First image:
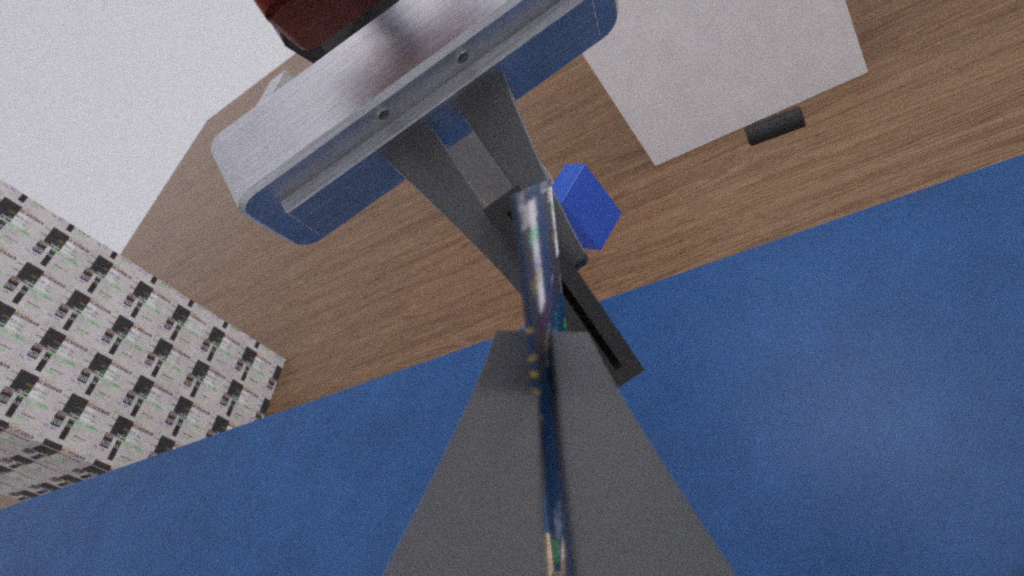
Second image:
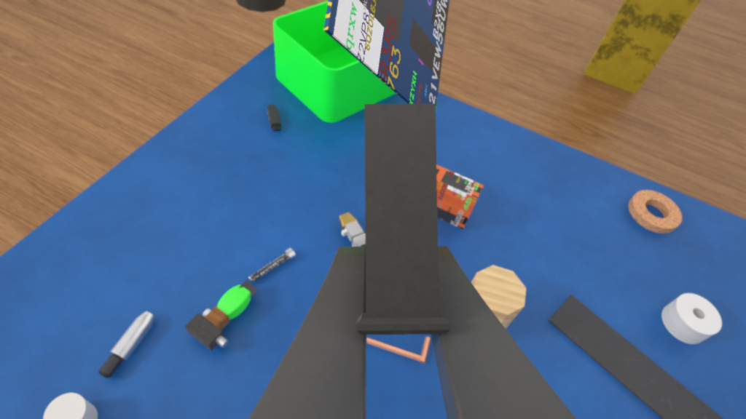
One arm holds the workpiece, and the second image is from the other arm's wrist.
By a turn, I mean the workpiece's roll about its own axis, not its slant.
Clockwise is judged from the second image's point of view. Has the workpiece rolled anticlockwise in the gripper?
no
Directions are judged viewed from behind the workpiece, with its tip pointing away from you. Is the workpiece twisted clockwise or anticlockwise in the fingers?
anticlockwise
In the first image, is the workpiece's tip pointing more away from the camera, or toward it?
away
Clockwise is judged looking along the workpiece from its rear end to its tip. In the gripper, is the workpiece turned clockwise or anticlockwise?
anticlockwise
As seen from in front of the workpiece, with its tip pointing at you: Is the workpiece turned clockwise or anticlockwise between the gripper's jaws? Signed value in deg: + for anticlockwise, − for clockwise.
-8
